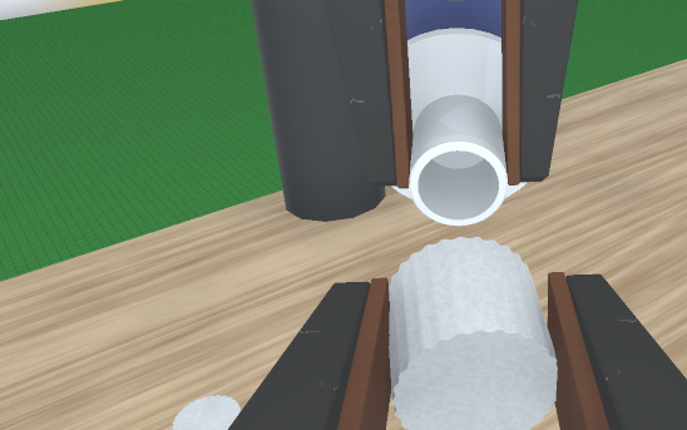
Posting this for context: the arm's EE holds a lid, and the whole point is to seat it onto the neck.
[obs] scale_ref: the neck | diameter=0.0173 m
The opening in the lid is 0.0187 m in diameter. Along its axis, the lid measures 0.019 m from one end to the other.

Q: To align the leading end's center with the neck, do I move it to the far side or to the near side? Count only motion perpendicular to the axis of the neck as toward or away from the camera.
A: near side
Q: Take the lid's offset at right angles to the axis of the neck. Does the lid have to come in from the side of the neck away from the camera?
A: Yes
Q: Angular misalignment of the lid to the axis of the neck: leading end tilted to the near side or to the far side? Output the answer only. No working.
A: near side
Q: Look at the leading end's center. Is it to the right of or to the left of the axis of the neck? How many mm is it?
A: 0.0 mm
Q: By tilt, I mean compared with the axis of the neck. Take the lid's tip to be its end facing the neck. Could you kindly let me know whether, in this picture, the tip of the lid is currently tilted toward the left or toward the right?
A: The tip is tilted toward the left.
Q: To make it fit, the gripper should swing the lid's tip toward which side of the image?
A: Right
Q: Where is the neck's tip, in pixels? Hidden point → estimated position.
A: [458, 186]
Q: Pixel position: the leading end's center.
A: [460, 295]
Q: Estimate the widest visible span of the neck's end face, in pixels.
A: 99
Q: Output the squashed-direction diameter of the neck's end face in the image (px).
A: 84
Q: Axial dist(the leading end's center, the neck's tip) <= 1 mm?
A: no
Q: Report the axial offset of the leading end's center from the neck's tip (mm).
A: 24.3
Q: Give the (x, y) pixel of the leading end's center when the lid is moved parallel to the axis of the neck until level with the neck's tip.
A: [459, 207]
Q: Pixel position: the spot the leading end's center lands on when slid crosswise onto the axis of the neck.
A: [459, 272]
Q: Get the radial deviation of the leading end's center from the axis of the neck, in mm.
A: 4.5
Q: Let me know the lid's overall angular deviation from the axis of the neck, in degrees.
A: 7
